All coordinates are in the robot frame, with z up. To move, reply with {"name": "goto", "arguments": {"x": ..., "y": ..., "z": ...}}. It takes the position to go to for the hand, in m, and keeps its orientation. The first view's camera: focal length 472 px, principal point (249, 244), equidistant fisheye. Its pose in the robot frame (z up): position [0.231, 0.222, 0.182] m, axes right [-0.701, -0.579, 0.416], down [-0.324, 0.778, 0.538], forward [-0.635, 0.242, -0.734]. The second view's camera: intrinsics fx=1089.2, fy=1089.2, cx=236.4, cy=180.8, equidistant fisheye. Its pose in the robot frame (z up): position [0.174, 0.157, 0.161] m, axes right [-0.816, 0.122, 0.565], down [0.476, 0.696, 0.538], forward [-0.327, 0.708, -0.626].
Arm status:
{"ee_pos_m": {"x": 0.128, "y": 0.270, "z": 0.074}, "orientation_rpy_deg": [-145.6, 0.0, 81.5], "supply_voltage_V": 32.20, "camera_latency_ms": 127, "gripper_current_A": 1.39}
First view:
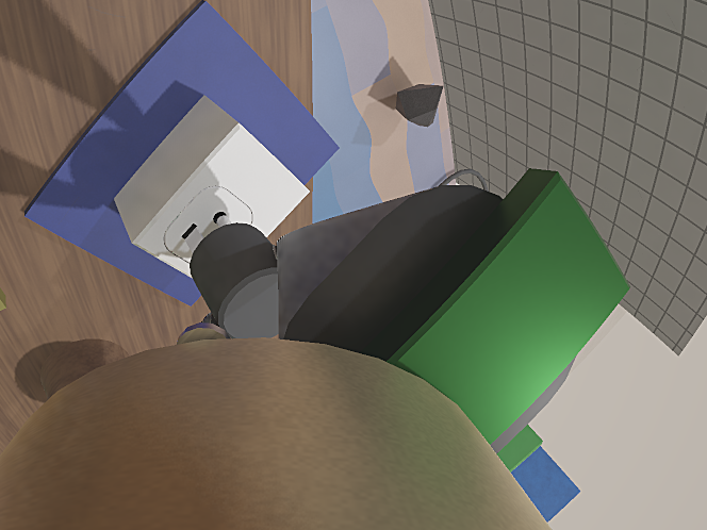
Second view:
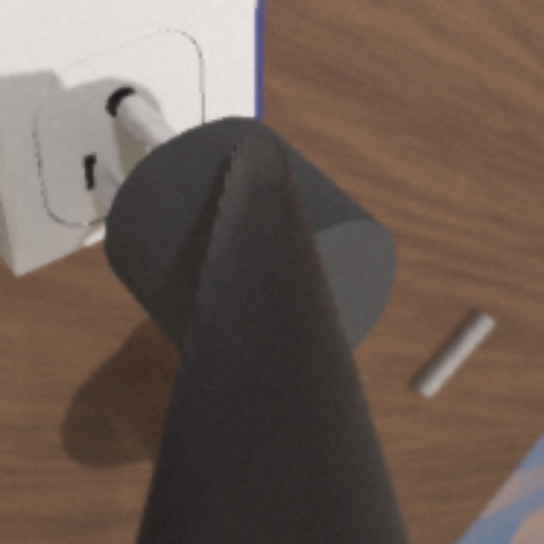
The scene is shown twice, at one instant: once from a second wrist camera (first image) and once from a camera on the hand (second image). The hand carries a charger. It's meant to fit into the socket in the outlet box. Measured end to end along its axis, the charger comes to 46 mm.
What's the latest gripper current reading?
1.39 A
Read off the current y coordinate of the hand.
0.270 m
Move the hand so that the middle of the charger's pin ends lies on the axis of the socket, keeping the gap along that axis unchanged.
{"name": "goto", "arguments": {"x": 0.128, "y": 0.270, "z": 0.074}}
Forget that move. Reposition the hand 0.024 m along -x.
{"name": "goto", "arguments": {"x": 0.104, "y": 0.270, "z": 0.074}}
